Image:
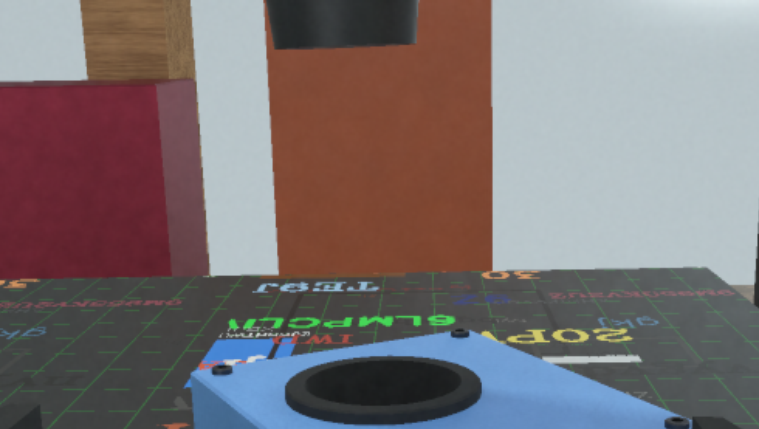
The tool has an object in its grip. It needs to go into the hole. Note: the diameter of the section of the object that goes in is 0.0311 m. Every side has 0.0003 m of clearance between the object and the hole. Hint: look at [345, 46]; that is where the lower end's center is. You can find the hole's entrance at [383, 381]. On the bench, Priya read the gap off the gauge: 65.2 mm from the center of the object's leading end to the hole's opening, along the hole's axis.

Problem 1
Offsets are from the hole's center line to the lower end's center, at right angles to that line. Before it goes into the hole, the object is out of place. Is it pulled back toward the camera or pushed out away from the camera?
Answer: Pushed out
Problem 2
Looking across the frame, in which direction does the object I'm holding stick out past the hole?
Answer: To the left.
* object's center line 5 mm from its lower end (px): [344, 19]
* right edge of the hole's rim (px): [461, 378]
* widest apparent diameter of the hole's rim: 156 px
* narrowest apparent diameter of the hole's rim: 45 px
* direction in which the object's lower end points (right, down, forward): [0.04, 0.97, 0.26]
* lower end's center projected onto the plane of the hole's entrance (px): [357, 375]
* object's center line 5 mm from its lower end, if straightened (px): [344, 19]
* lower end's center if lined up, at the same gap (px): [373, 46]
